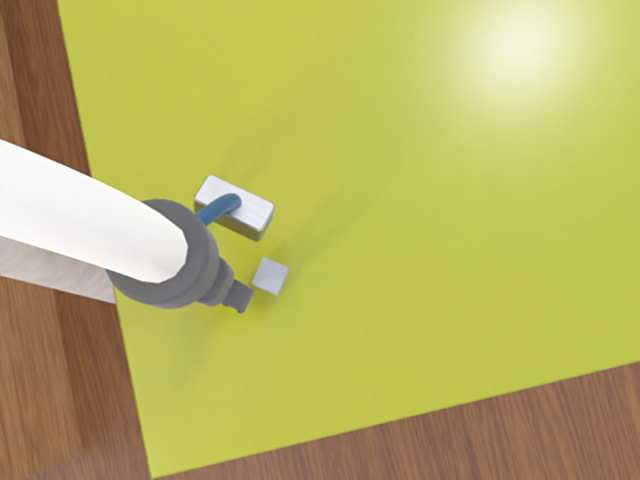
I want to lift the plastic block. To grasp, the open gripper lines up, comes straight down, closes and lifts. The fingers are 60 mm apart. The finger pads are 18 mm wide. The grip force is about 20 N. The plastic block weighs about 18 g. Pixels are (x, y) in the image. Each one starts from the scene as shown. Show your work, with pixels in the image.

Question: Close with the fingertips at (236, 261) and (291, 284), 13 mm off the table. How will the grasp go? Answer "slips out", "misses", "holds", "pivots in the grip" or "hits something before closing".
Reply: Way in: clear.
The fingers overlap it by 13 mm from their tips.
Width at the pads: 27 mm
Once gripped, the pads press on it head-on.
Weight: about 18 g
Center of mass: (271, 276), 1 mm horizontally from the middle of where it's gripped
The pads can hold that.
Answer: holds

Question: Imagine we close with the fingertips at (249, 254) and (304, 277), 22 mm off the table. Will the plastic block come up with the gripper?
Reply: Way in: clear.
The fingers overlap it by 4 mm from their tips.
Width at the pads: 27 mm
Once gripped, the pads press on it head-on.
Weight: about 18 g
Center of mass: (271, 276), 10 mm horizontally from the middle of where it's gripped
The pads can hold that.
Answer: Yes.

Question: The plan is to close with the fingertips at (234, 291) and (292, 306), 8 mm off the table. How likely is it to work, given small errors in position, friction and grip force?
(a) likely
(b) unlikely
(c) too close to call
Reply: Way in: clear.
The fingers overlap it by 18 mm from their tips.
They only catch its edge, so the first finger pushes it aside.
Answer: b

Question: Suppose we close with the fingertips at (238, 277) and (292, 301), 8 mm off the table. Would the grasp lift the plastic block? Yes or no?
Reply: Way in: clear.
The fingers overlap it by 18 mm from their tips.
Width at the pads: 26 mm
Once gripped, the pads press on it head-on.
Weight: about 18 g
Center of mass: (271, 276), 12 mm horizontally from the middle of where it's gripped
The pads can hold that.
Answer: Yes

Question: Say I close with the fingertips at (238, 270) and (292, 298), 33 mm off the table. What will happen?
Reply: Way in: clear.
Between the pads: nothing. They close 7 mm short of it.
Answer: The fingers miss it, and close on air.

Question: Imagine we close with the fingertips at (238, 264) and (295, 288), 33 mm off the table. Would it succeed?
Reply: Way in: clear.
Between the pads: nothing. They close 7 mm short of it.
Answer: No.
